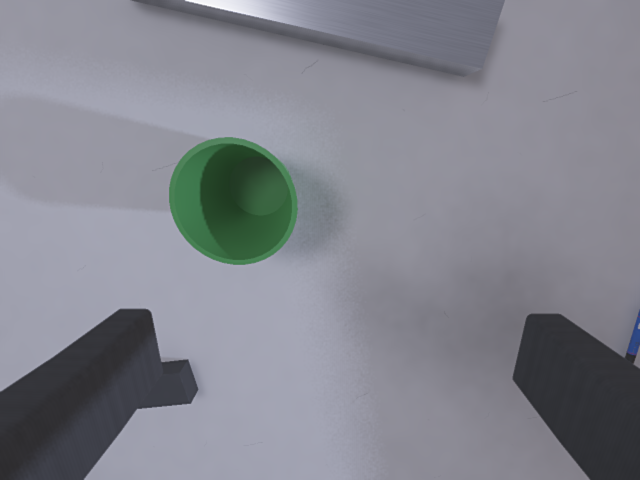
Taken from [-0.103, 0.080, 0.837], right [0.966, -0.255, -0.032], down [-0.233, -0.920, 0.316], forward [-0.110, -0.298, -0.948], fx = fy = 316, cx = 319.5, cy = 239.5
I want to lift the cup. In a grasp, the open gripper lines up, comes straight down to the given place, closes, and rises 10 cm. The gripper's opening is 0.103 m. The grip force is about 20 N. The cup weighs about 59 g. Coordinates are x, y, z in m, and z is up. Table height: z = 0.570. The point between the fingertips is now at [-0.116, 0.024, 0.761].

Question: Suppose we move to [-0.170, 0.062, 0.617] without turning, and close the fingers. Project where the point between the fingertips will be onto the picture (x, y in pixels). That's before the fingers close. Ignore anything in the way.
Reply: [244, 185]

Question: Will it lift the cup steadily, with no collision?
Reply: Yes

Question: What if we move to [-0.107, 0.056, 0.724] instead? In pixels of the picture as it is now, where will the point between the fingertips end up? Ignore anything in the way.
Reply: [334, 203]

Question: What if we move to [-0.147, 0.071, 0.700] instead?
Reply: [236, 181]

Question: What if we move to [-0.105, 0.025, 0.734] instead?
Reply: [363, 291]

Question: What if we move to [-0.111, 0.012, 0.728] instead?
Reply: [354, 315]
